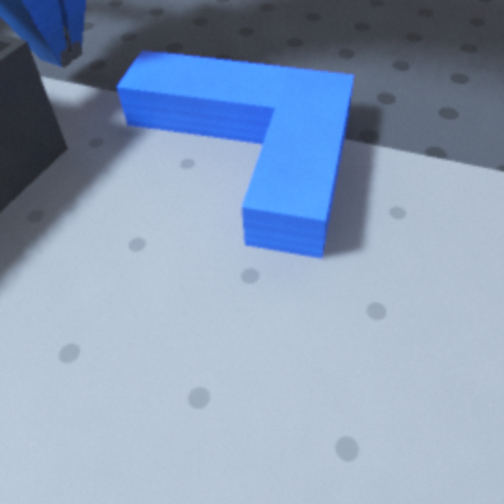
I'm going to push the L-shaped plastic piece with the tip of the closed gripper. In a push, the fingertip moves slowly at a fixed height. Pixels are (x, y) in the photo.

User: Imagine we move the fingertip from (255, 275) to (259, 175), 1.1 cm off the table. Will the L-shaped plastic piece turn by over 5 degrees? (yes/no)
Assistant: no
